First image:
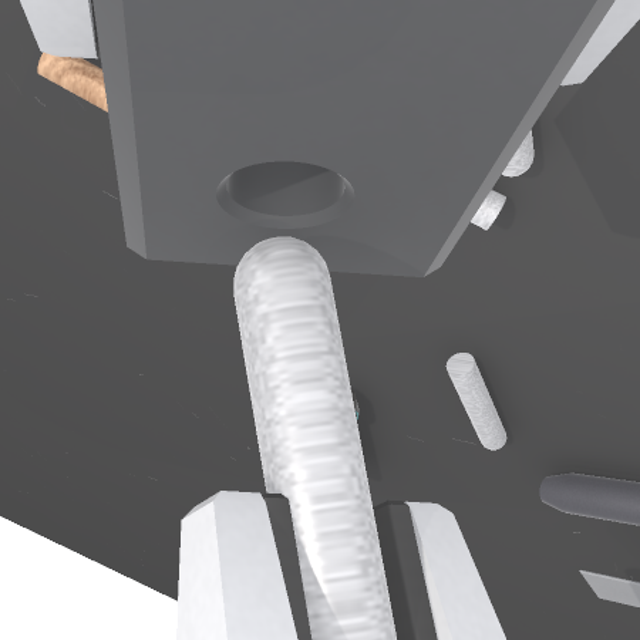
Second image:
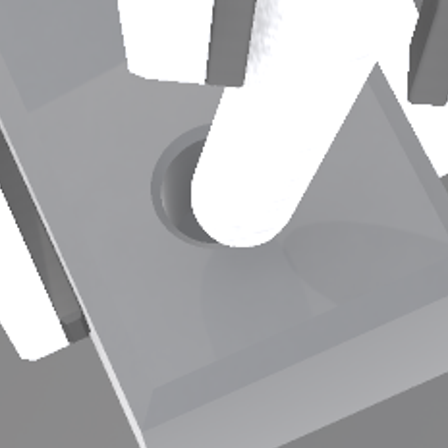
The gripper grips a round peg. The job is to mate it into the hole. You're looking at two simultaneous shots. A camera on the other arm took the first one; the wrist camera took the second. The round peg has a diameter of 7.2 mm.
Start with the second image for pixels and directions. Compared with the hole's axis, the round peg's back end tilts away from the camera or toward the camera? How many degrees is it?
0 degrees

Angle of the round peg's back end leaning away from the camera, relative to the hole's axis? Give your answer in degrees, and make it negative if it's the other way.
0

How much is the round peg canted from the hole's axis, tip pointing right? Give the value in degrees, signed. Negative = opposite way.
-13

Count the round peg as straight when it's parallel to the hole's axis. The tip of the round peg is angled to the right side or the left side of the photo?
It is angled to the left side.

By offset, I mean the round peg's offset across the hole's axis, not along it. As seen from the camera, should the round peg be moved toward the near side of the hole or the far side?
far

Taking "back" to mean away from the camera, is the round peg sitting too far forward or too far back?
too far forward
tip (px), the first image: (273, 241)
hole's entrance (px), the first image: (284, 197)
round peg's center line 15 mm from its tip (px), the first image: (307, 435)
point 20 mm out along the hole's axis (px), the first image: (270, 468)
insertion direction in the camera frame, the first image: [0.08, -0.97, 0.24]
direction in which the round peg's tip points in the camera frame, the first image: [-0.15, -0.97, 0.17]
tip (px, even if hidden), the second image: (232, 216)
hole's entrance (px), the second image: (218, 185)
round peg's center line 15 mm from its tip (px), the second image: (285, 99)
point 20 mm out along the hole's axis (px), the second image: (206, 20)
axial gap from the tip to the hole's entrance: 1.8 mm
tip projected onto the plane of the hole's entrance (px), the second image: (233, 227)
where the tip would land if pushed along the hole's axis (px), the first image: (275, 219)

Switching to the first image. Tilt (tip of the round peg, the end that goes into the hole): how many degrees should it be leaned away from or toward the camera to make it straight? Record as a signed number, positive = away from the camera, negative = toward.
5°

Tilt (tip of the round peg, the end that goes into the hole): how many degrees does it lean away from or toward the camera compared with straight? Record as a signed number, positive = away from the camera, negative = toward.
-5°
